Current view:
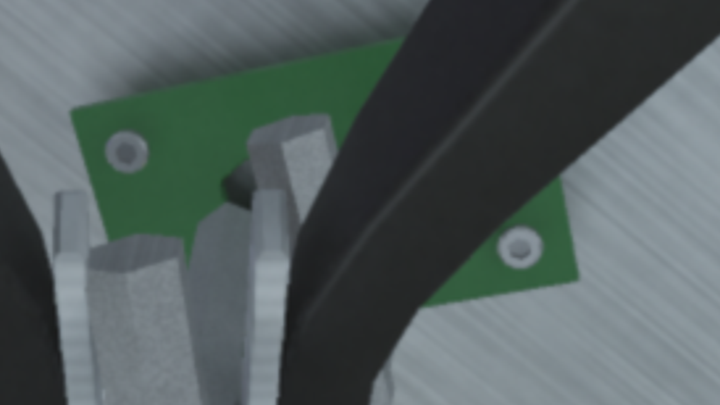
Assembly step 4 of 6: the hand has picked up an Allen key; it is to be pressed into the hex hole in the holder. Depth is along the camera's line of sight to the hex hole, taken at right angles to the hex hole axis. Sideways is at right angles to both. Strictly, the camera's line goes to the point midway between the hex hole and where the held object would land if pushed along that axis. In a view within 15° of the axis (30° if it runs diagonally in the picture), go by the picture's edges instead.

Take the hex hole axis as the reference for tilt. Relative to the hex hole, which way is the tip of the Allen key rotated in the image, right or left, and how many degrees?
Left, 5 degrees

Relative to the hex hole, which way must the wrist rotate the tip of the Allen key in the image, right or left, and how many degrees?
Right, 5 degrees

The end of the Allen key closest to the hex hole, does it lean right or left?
It leans left.

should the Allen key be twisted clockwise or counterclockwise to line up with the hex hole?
counterclockwise

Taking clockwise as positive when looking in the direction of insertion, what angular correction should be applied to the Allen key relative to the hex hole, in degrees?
-7°

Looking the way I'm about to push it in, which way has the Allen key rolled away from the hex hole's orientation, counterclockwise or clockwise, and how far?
Clockwise, 7°.

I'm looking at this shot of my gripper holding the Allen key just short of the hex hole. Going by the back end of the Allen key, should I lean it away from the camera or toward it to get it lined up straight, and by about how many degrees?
Away from the camera, 3°

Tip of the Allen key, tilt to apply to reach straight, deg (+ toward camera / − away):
3°

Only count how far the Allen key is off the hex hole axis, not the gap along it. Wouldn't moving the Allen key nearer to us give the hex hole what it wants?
No

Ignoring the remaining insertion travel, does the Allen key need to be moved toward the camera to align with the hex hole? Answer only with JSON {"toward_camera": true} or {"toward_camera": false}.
{"toward_camera": false}

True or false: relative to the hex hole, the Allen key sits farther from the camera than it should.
False
